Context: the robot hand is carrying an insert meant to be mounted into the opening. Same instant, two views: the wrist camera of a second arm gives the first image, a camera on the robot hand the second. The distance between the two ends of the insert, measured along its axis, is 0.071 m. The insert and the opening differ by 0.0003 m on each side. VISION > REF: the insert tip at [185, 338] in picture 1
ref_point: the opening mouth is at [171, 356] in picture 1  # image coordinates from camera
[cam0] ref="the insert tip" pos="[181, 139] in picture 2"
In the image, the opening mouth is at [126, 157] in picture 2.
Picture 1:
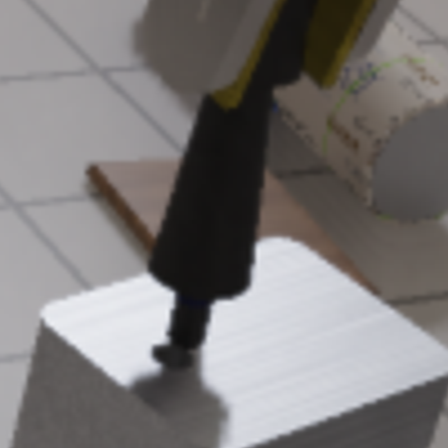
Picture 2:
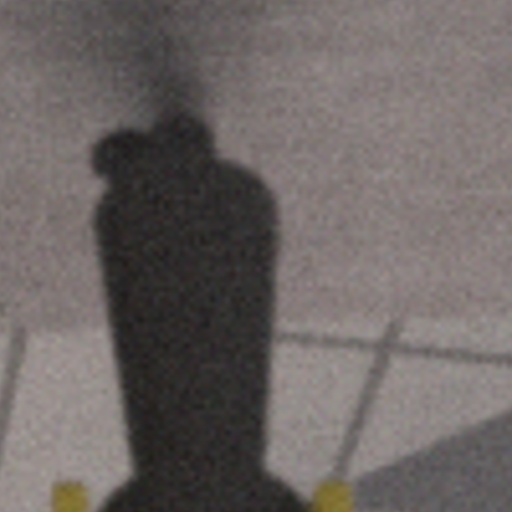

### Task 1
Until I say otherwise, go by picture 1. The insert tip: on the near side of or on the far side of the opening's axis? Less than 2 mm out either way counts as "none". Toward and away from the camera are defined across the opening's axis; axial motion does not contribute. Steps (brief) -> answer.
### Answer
Picture 1: tip at [185, 338], opening at [171, 356]
Picture 2: tip at [181, 139], opening at [126, 157]
Let g be the gap along the axis, d the offset away from picture 1's camera, and s the offset to the right in picture 1
s ≈ 0.8 mm
In picture 1 it looks 2.0 mm out along the axis: 0.85 g + 0.53 d = 2.0
In picture 2 it looks -0.9 mm out along the axis: 0.66 g - 0.45 d + 0.6 s = -0.9
Solving: g = 0.2 mm, d = 3.4 mm
Final answer: far side
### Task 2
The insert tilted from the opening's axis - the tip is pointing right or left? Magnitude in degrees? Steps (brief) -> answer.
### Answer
Tip at [185, 338]
20 mm back along its center line: [224, 162]
If it were straight, that would be at [234, 166]
The difference has a component of 10.4 px left
At about 10.59 px/mm, that's 10.4 / 10.59 = 1.0 mm
Its back end leans asin(1.0 / 20) = 3° that way, so its tip points right
Final answer: right, 3°
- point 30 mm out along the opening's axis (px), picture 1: [246, 89]
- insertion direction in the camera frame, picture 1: [-0.16, 0.82, 0.55]
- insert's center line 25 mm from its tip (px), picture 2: [197, 448]
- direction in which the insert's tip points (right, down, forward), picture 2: [0.03, -0.67, 0.74]
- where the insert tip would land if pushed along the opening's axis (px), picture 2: [181, 136]
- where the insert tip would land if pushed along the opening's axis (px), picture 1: [185, 340]
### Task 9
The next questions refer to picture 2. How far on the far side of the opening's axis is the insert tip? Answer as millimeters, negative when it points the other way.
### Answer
-1.3
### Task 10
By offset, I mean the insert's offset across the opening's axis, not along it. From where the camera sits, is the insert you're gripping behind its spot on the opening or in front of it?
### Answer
In front
